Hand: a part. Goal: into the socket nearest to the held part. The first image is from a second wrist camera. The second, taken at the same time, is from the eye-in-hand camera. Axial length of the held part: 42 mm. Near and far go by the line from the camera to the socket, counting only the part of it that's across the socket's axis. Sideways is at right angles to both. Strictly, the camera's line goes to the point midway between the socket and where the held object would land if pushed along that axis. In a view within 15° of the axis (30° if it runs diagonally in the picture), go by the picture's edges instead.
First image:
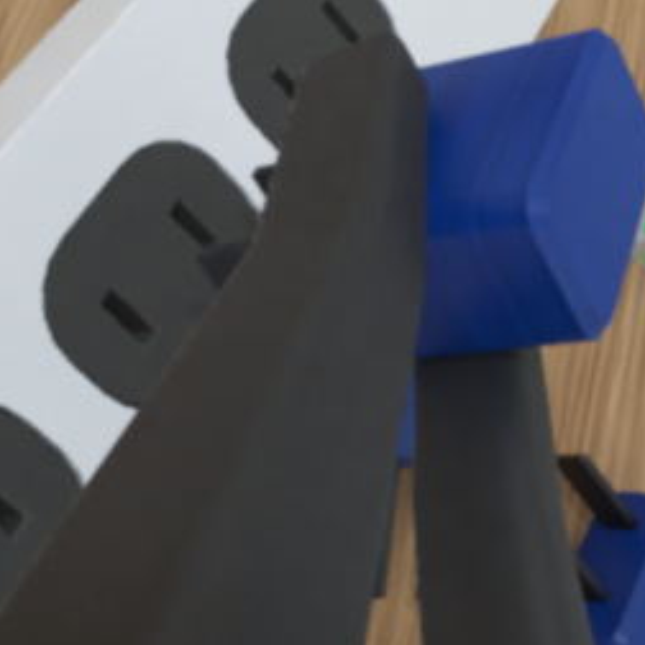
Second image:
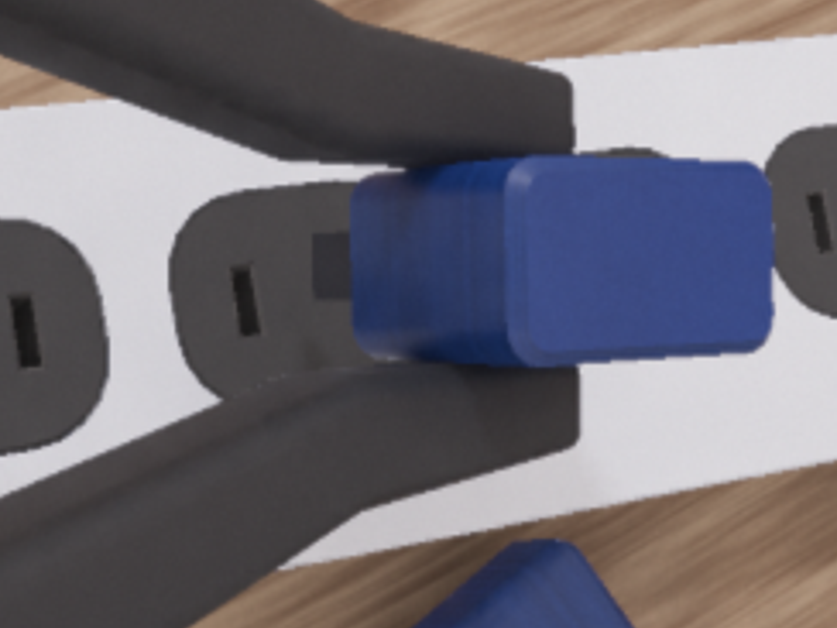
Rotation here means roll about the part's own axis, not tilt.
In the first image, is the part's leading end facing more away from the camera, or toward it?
away
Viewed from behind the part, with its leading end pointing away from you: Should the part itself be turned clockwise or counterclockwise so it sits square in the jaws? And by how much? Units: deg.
0 degrees
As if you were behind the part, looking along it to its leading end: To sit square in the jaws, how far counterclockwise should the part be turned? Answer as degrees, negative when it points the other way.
0
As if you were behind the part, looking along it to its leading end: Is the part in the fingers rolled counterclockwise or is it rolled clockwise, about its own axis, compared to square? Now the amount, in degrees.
0 degrees
